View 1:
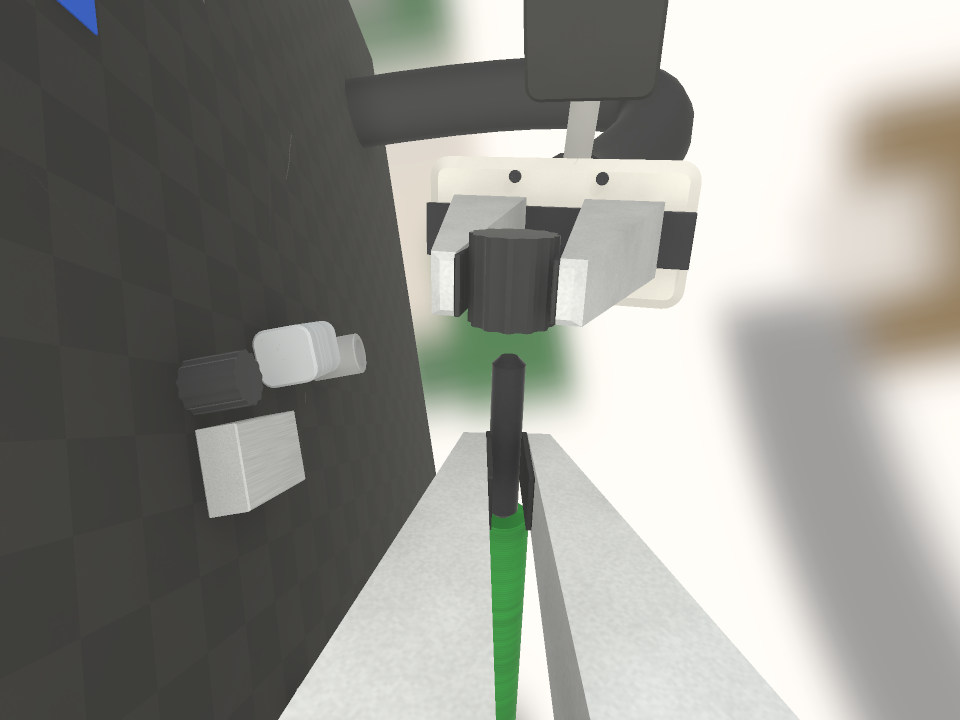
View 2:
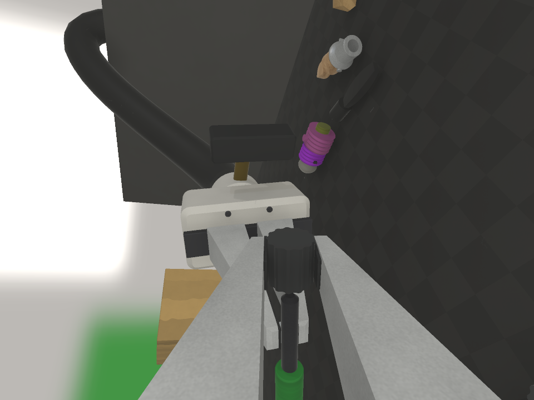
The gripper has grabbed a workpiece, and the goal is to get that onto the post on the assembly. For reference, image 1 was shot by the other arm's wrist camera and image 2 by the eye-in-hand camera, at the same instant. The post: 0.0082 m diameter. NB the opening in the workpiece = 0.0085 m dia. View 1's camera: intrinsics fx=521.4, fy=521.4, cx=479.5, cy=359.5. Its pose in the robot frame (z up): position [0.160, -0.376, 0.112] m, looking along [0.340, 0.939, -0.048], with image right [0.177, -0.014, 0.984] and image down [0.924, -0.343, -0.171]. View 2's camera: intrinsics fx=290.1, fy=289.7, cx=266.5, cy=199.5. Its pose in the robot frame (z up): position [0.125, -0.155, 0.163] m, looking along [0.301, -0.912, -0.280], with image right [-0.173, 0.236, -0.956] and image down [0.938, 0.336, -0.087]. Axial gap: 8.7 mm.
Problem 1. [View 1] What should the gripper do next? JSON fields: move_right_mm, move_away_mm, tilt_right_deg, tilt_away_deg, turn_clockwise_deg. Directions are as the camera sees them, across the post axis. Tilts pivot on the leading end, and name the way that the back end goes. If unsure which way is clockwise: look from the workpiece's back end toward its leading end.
{"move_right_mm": 0.0, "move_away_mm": 0.0, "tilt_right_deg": 0, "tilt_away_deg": 0, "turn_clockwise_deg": 0}
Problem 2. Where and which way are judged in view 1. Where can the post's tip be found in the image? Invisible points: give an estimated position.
(509, 356)
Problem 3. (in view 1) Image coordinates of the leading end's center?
(510, 321)
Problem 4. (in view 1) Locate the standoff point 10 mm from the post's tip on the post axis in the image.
(511, 316)
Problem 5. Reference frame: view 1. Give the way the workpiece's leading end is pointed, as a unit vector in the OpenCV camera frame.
[-0.02, 0.94, 0.34]
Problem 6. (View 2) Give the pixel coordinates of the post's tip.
(289, 295)
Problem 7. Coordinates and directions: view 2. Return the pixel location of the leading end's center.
(290, 279)
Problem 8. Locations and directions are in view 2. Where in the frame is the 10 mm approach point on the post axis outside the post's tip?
(290, 276)
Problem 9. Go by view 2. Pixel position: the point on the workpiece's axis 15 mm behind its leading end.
(290, 249)
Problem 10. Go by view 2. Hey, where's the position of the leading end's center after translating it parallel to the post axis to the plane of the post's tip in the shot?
(289, 295)
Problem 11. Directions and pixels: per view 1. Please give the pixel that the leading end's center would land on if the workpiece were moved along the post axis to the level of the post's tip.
(509, 356)
